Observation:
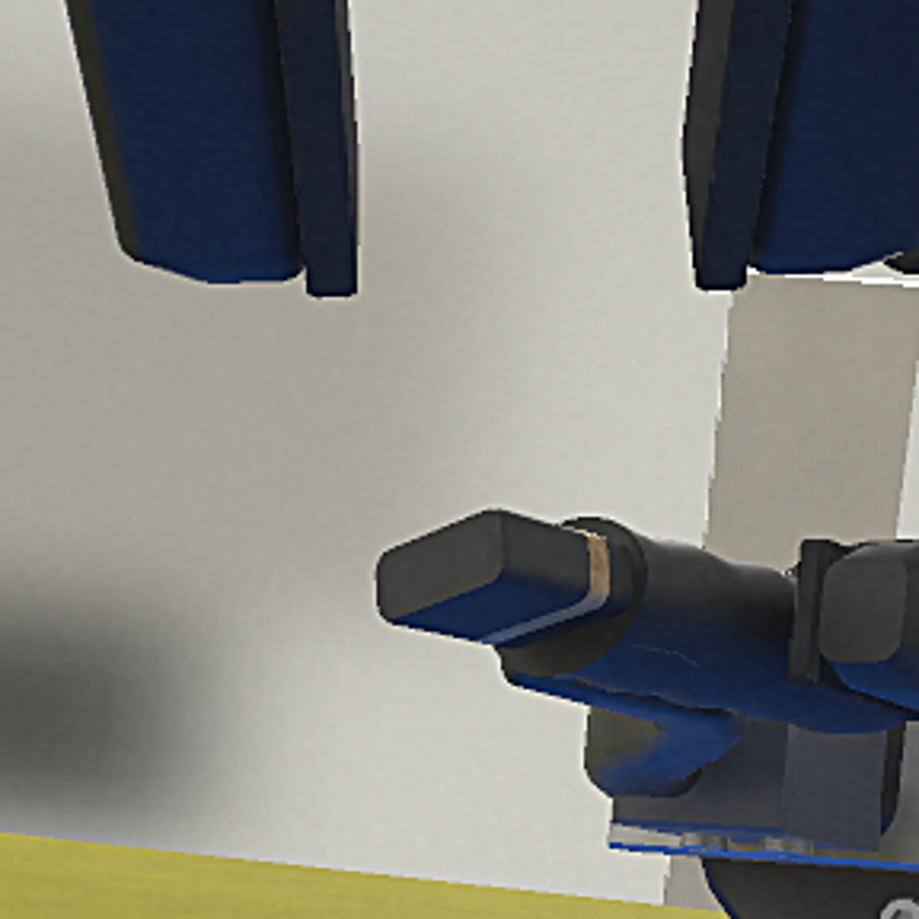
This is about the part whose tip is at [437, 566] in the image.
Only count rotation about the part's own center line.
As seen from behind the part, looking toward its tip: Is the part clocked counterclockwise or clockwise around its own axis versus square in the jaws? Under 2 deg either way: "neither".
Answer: clockwise
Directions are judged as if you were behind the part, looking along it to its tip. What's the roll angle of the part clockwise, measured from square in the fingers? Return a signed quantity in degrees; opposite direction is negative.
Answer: 12
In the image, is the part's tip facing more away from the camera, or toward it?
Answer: toward
